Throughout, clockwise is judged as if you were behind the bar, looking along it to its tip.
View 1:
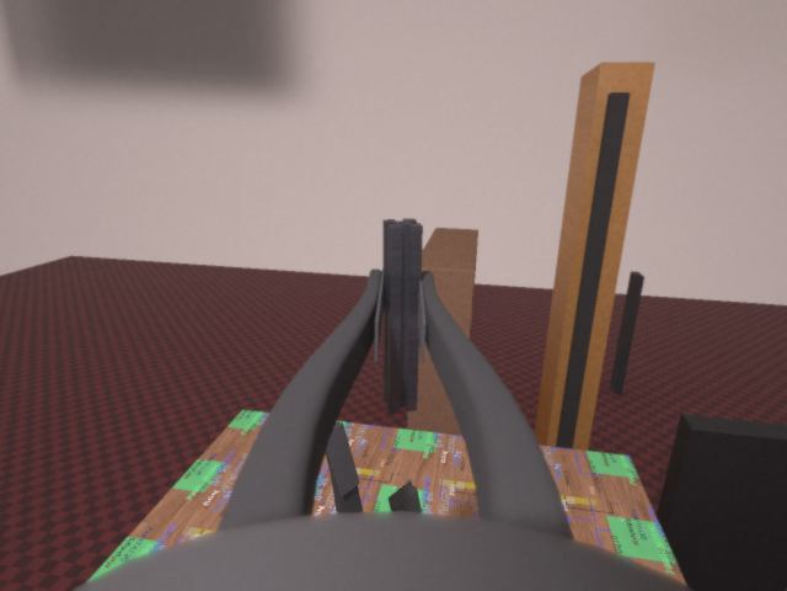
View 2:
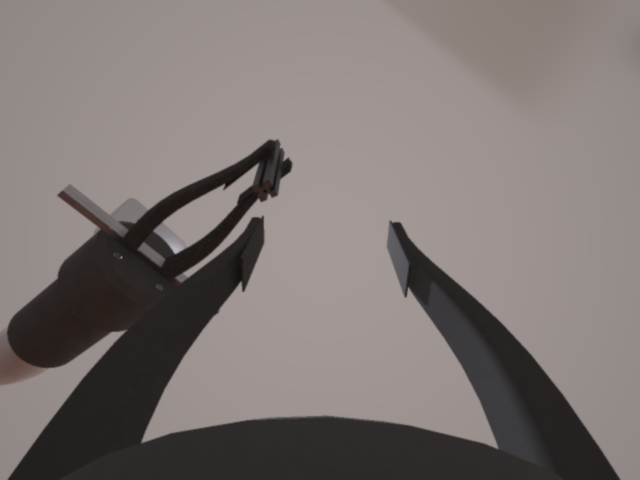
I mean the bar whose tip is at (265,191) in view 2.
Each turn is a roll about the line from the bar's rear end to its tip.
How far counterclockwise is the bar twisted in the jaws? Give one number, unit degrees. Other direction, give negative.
15
